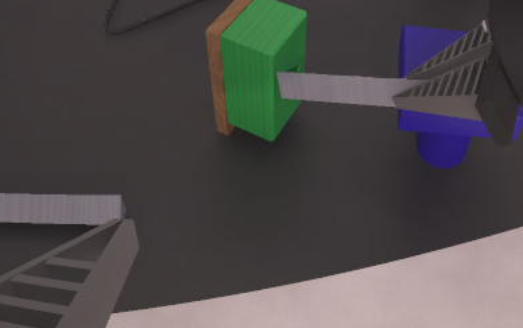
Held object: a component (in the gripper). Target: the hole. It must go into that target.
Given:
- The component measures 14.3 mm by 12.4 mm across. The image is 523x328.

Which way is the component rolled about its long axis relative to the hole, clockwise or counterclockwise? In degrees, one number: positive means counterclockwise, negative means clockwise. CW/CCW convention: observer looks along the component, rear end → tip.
-11
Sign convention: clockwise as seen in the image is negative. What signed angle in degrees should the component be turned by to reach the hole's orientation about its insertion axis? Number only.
11
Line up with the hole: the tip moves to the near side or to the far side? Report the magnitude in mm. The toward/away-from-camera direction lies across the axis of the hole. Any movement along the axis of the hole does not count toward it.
far side, 15.5 mm
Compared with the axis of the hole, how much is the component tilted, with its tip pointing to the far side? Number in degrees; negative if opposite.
7
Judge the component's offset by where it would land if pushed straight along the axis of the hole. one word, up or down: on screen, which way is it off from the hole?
down
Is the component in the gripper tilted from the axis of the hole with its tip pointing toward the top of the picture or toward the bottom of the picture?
down
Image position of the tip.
(282, 80)
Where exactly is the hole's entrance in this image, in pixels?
(291, 77)
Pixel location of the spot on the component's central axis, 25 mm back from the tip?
(331, 84)
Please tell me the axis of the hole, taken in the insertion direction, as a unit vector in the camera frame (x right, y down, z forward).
[-0.91, -0.33, 0.25]
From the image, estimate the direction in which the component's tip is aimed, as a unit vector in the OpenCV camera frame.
[-0.94, -0.04, 0.33]
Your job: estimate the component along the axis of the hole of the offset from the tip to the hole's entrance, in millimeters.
1.9 mm
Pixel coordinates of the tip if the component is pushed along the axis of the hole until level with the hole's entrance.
(279, 79)
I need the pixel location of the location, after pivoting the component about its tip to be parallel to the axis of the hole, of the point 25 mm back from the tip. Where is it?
(330, 99)
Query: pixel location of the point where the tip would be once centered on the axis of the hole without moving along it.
(294, 79)
